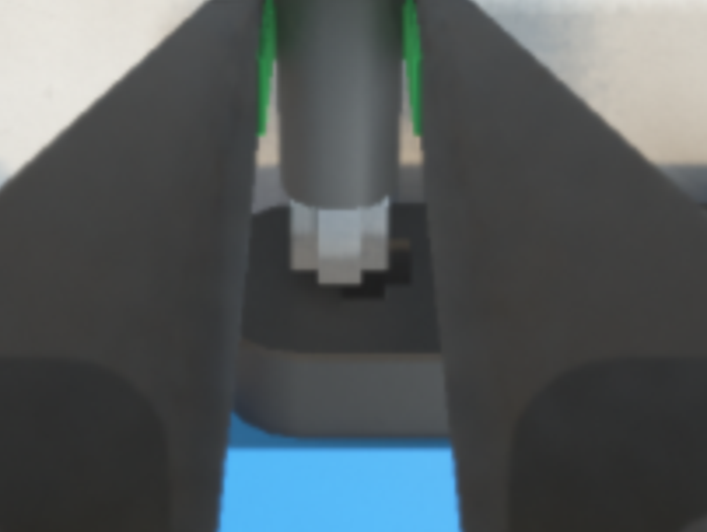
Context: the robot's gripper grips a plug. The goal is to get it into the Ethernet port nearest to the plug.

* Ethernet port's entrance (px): (362, 261)
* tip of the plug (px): (339, 250)
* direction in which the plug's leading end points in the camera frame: [0.00, 0.80, 0.59]
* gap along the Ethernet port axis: 1.8 mm
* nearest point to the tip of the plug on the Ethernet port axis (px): (362, 252)
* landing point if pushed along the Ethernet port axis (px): (339, 260)

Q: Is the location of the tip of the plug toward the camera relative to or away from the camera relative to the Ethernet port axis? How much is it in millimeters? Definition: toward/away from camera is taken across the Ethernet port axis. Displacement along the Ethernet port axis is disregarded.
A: away, 0.2 mm

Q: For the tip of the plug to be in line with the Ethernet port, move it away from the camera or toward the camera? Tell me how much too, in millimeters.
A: toward, 0.2 mm

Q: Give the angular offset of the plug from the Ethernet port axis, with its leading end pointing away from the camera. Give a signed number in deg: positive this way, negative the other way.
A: 0
